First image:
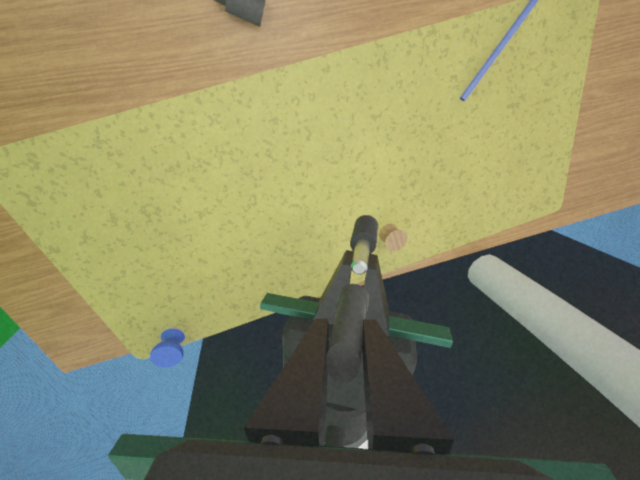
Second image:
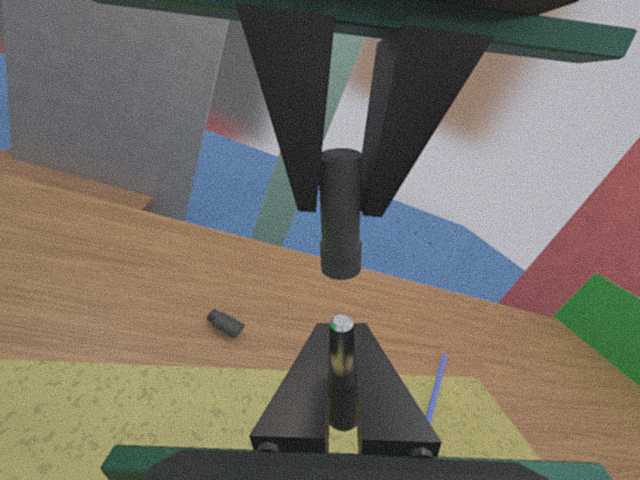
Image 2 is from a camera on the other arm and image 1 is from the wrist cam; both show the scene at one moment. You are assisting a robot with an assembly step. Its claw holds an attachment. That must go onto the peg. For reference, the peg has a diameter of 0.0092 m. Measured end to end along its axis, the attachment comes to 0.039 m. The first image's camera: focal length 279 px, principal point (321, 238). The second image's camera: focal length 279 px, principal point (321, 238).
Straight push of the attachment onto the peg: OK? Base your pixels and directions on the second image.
Yes. It's lined up and straight, so slide it straight on.
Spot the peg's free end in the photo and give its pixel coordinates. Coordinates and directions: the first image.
(358, 268)
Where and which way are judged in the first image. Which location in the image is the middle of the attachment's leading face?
(354, 295)
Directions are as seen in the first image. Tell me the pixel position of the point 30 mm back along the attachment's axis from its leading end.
(345, 344)
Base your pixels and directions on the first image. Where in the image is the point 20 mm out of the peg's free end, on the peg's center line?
(354, 290)
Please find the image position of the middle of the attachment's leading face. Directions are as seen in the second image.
(341, 268)
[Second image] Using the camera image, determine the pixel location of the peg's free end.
(341, 320)
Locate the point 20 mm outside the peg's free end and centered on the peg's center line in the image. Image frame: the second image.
(340, 277)
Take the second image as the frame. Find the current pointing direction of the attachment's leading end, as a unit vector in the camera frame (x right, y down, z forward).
[0.04, 0.89, 0.46]
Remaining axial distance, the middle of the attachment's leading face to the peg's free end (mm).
23.6 mm
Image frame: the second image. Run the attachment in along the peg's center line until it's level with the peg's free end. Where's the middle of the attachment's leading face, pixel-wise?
(341, 319)
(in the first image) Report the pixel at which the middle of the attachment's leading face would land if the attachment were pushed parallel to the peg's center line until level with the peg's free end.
(358, 268)
